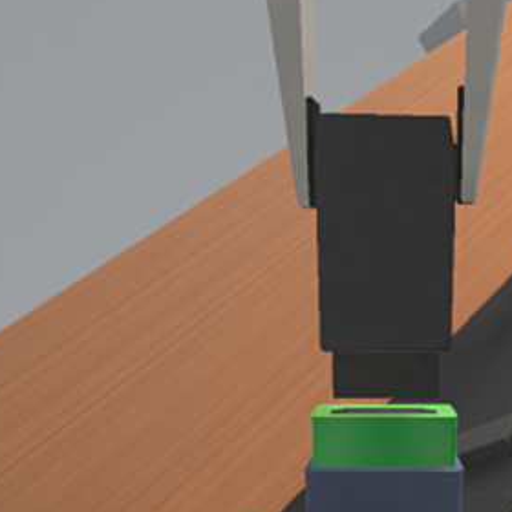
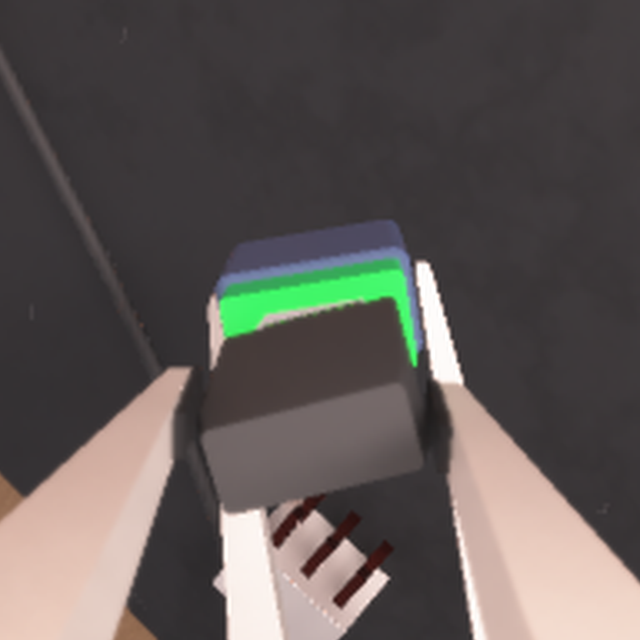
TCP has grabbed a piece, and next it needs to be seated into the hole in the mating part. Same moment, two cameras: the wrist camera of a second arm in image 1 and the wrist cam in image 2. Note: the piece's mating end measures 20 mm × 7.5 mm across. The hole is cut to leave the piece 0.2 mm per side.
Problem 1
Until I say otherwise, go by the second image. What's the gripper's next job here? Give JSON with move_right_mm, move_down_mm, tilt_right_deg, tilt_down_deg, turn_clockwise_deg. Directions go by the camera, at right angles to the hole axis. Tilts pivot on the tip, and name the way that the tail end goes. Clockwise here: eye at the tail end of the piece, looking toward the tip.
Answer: {"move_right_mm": 0.0, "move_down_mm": 0.1, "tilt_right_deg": 0, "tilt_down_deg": 0, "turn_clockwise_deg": 5}
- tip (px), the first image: [384, 395]
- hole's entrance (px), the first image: [383, 410]
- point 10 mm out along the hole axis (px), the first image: [383, 358]
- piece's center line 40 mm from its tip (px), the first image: [383, 169]
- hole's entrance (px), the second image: [318, 332]
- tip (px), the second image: [318, 337]
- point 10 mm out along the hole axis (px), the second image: [317, 350]
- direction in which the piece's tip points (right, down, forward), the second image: [0.01, -0.22, 0.98]
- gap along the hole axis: 3 mm
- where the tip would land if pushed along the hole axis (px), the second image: [318, 332]
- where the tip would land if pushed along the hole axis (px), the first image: [384, 410]
